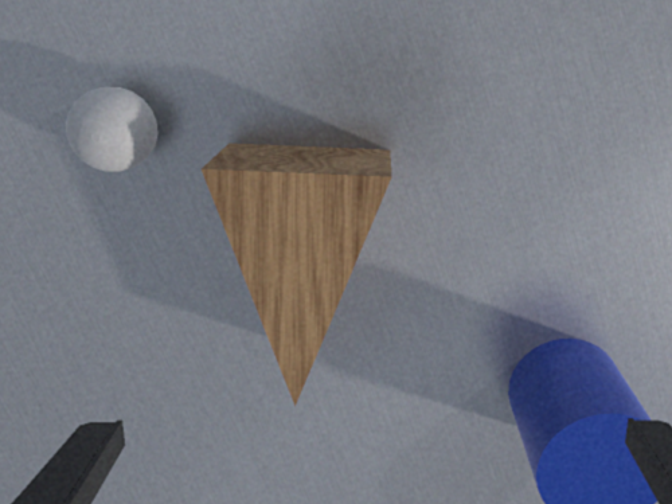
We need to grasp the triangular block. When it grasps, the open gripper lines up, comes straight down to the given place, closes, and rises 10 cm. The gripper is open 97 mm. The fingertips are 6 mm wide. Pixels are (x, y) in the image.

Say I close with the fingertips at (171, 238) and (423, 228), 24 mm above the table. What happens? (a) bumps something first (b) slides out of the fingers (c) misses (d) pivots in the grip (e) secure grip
e
